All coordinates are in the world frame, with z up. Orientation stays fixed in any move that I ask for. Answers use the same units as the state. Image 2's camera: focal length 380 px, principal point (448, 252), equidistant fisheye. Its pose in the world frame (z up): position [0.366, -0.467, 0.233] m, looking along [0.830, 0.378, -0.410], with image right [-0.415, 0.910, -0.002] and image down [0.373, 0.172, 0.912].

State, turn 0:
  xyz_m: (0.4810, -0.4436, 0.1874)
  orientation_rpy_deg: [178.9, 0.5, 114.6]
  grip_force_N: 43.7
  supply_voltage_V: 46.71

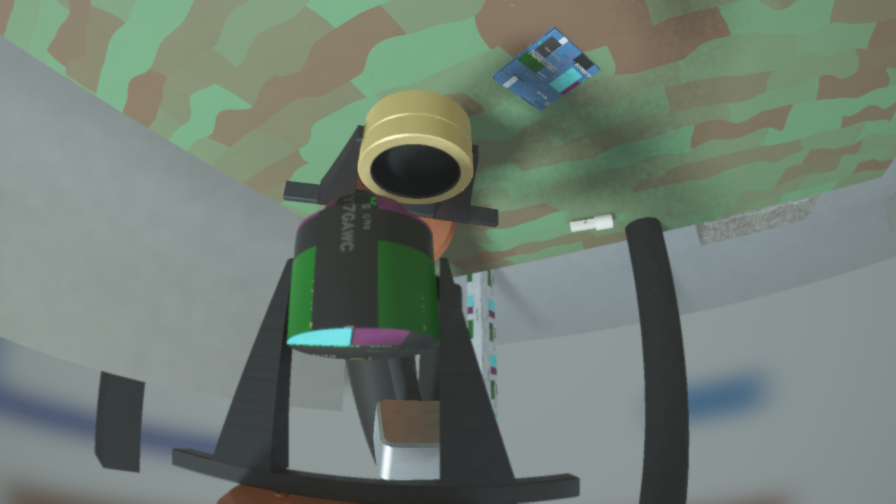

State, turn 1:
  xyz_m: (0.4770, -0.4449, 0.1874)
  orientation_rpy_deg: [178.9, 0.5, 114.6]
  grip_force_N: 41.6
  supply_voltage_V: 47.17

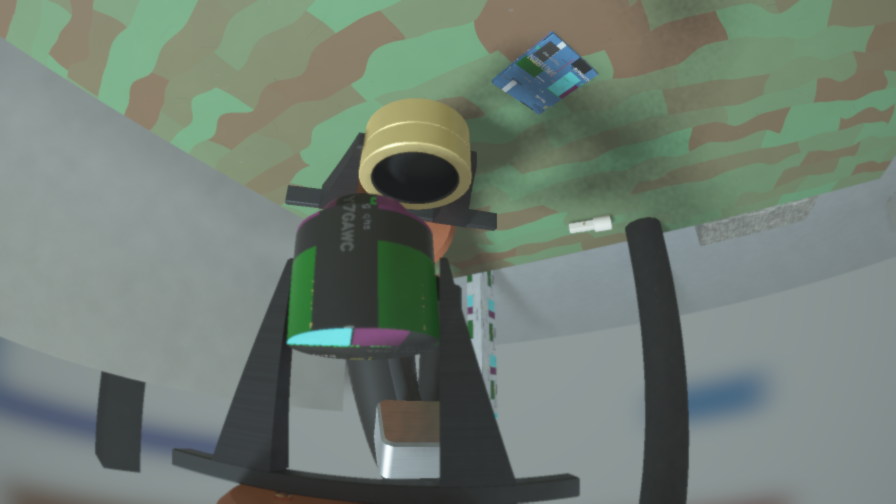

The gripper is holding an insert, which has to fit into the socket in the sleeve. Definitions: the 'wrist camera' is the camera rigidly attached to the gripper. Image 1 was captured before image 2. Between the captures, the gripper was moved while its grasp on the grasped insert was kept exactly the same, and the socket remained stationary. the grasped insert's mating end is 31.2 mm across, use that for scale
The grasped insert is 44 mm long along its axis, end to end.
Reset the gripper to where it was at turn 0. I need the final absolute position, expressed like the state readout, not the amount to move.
(0.4810, -0.4436, 0.1874)
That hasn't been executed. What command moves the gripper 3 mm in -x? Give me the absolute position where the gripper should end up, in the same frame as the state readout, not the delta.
(0.4740, -0.4449, 0.1874)
